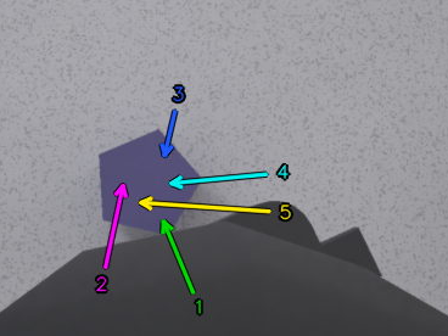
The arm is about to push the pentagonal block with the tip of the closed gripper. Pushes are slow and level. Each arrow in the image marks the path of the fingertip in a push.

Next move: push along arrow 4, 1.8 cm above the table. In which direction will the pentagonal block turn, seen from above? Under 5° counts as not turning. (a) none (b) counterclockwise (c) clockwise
a
